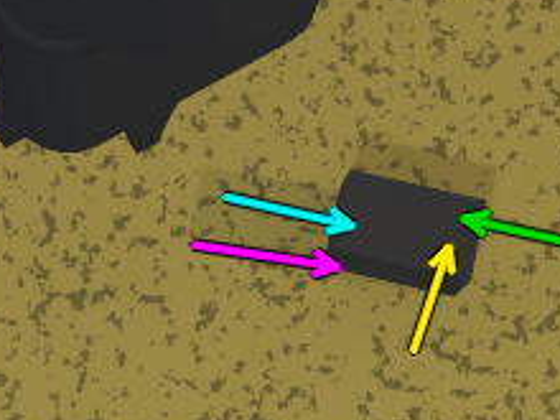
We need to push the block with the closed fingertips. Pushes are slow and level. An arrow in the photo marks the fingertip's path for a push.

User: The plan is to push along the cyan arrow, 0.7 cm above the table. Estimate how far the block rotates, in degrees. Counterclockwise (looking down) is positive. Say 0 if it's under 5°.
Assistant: 0
